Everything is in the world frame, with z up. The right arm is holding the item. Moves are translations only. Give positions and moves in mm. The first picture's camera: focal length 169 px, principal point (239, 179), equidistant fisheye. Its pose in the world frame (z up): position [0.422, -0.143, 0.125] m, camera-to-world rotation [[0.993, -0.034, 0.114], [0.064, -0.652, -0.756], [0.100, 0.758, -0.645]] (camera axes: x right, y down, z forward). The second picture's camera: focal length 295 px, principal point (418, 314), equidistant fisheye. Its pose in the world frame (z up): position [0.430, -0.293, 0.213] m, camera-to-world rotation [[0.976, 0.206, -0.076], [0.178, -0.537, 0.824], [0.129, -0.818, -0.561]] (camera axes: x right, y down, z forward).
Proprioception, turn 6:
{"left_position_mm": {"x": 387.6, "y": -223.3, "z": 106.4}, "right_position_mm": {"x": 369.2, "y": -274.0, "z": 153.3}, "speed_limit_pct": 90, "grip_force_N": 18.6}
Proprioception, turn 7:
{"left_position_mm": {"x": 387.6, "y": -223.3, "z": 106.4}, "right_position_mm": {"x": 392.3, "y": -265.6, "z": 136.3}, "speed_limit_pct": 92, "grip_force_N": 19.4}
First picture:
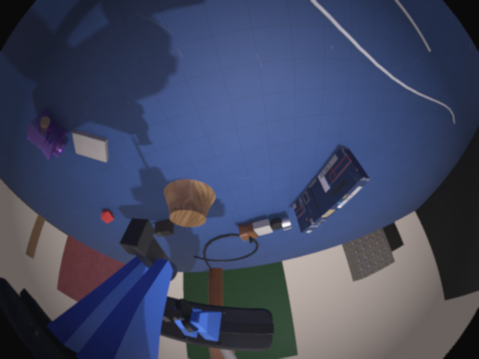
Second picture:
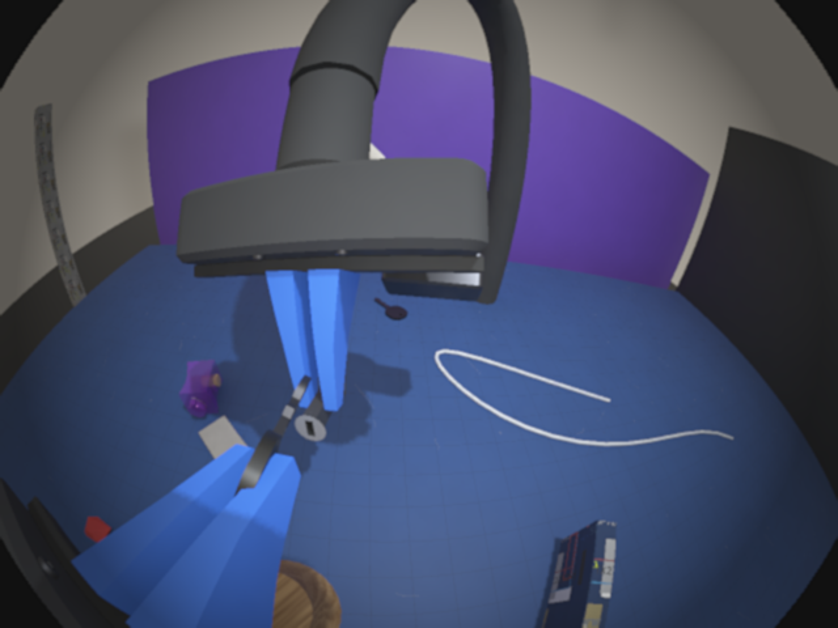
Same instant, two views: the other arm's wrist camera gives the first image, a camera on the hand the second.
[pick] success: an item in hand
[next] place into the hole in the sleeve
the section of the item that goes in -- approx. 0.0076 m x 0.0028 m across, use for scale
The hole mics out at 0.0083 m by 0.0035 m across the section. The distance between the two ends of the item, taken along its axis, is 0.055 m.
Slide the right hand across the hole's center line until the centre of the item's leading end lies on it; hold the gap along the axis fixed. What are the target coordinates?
{"x": 392.3, "y": -271.8, "z": 111.5}

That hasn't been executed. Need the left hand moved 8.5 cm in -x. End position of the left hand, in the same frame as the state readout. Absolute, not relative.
{"x": 302.6, "y": -223.3, "z": 106.4}
